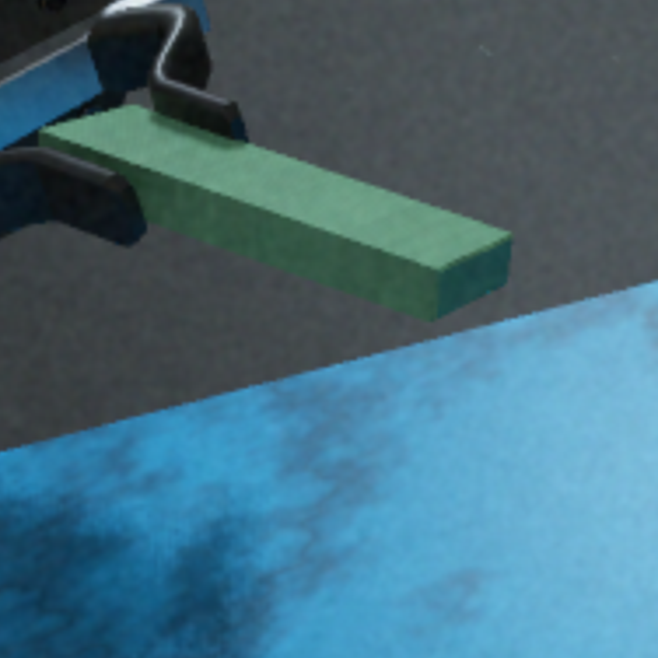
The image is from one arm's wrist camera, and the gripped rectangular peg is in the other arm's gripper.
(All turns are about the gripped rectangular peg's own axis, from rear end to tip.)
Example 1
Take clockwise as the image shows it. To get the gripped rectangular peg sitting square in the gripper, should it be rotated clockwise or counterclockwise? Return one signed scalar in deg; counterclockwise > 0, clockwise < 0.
+18.6

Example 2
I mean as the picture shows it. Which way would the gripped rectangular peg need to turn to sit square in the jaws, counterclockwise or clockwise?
counterclockwise
